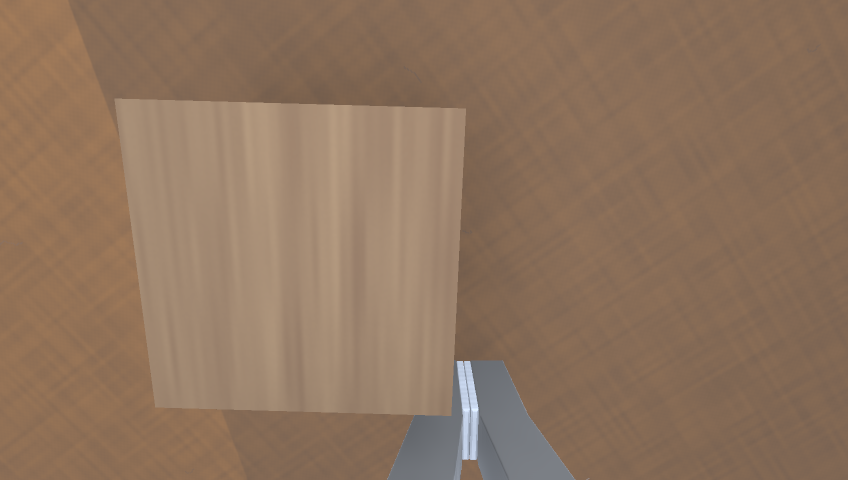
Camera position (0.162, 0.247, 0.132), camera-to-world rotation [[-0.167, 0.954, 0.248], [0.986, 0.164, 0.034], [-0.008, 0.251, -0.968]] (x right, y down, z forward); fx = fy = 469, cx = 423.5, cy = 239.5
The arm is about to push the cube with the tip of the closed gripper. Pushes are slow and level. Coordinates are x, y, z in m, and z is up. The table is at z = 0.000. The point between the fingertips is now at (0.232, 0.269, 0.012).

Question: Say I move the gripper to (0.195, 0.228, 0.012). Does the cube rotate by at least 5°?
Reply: No.

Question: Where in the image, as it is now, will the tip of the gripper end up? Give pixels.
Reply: (333, 236)

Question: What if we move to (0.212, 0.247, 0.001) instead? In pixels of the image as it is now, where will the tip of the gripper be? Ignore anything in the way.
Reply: (397, 290)

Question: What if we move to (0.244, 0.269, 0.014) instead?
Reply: (455, 423)

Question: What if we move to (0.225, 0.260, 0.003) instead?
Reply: (434, 342)
